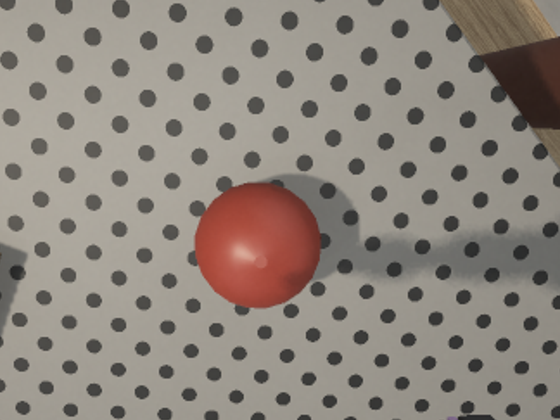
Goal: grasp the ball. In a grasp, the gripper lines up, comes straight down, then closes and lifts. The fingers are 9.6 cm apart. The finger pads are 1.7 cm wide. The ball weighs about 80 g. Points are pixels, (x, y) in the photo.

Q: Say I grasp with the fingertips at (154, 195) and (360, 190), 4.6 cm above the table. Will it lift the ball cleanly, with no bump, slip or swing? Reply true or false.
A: false
